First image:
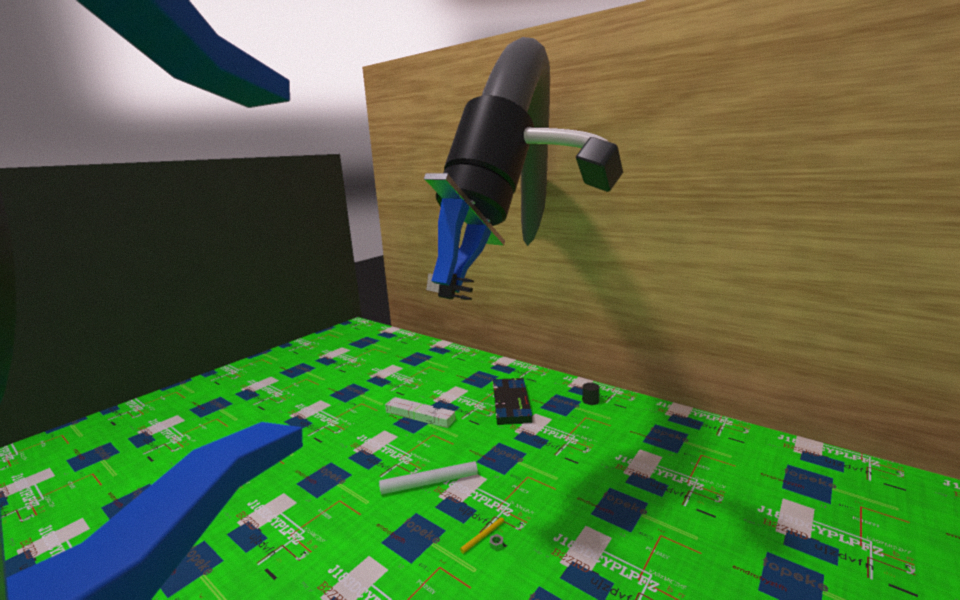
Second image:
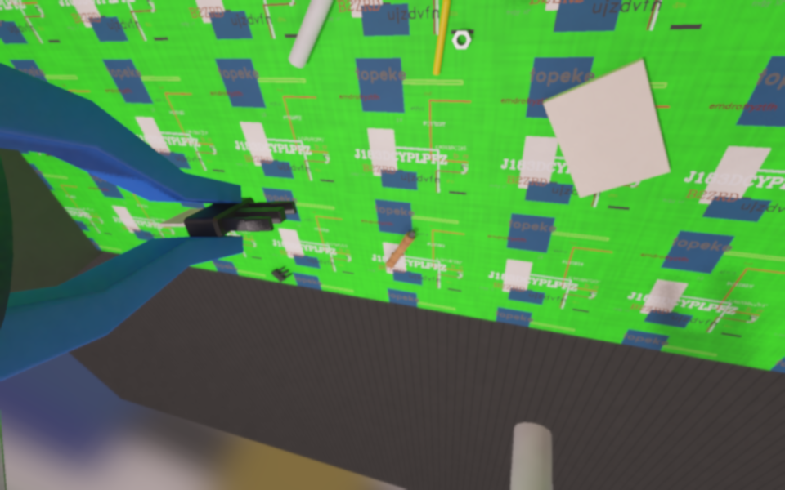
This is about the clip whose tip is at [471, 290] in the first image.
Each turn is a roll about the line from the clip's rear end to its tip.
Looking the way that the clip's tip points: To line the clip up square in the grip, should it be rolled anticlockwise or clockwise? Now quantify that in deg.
anticlockwise, 22°
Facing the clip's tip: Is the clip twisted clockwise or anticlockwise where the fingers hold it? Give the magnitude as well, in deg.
anticlockwise, 22°
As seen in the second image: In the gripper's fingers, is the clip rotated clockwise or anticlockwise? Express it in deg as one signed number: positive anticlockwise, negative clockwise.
22
